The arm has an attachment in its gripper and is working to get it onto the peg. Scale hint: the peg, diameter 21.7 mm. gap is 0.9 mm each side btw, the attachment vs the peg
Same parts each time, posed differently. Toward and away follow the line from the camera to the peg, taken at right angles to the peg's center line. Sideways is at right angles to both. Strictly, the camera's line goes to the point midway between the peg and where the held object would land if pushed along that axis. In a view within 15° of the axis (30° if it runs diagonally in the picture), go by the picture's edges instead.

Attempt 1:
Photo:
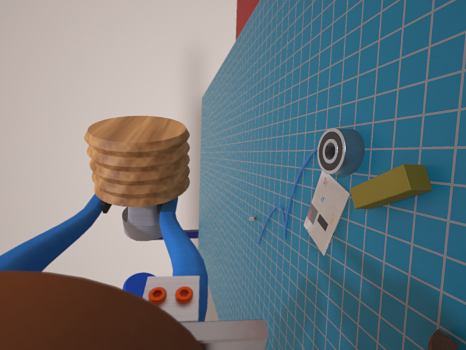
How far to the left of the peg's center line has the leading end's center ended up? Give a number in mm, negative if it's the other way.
+2.1
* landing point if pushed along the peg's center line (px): (142, 263)
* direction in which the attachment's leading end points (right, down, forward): [-0.07, 0.89, 0.44]

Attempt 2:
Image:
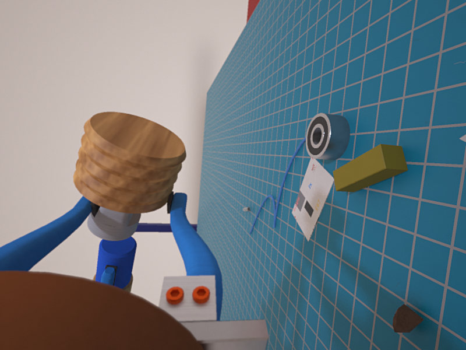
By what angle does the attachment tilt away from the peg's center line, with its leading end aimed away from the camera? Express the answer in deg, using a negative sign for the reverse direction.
+3
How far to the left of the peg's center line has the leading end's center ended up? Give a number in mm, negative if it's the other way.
+4.8
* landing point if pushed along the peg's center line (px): (110, 242)
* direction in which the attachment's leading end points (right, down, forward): [-0.42, 0.82, 0.40]

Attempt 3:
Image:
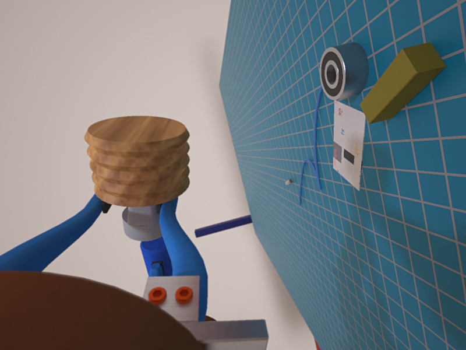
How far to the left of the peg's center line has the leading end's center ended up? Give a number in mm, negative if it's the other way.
+3.4
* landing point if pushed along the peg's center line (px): (151, 240)
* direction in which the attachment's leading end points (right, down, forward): [-0.07, 0.89, 0.44]

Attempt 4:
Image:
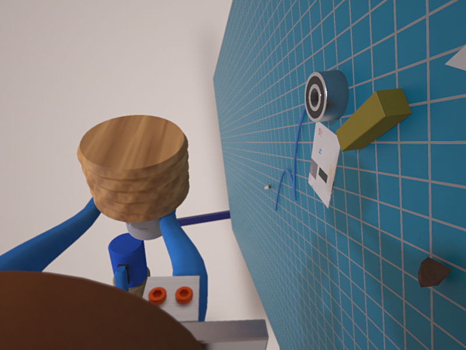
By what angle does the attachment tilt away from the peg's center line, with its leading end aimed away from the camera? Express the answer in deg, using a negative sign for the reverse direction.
+11
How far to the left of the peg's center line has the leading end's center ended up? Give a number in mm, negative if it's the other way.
-15.6
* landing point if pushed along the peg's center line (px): (152, 242)
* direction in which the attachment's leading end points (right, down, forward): [-0.09, 0.76, 0.65]

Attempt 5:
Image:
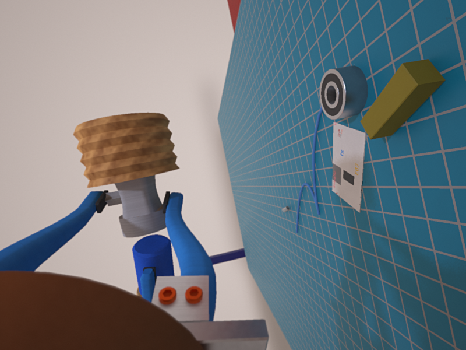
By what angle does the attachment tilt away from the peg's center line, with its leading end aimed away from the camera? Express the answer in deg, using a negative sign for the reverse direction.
-17
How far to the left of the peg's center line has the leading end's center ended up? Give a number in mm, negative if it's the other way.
+0.8
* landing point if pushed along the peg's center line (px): (150, 242)
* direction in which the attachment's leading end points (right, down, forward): [0.19, 0.98, 0.10]

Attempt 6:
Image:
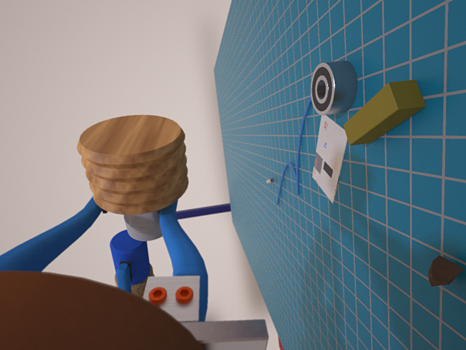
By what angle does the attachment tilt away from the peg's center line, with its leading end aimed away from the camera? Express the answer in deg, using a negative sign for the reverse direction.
+1
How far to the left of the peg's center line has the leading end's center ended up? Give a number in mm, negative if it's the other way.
-14.1
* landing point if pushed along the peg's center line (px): (152, 238)
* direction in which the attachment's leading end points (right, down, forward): [-0.03, 0.83, 0.55]

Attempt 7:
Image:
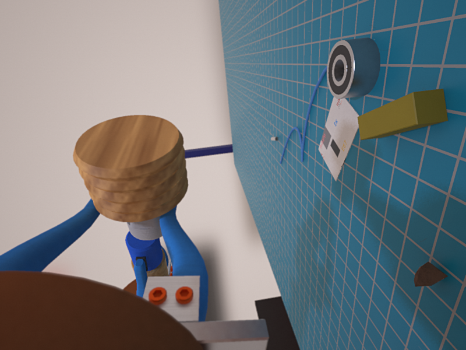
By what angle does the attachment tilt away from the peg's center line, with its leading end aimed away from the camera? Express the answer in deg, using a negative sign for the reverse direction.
-6
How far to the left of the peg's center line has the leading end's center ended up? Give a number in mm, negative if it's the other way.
-7.9
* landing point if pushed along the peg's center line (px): (155, 238)
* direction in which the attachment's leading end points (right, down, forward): [-0.03, 0.76, 0.65]

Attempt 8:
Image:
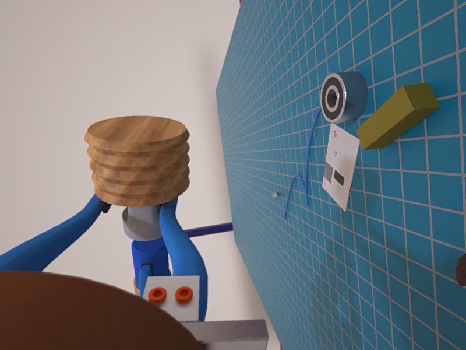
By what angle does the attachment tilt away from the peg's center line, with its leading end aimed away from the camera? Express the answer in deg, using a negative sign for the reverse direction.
0
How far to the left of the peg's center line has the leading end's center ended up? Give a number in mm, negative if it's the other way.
0.0
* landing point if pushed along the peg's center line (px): (149, 241)
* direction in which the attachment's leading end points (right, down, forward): [-0.07, 0.89, 0.44]
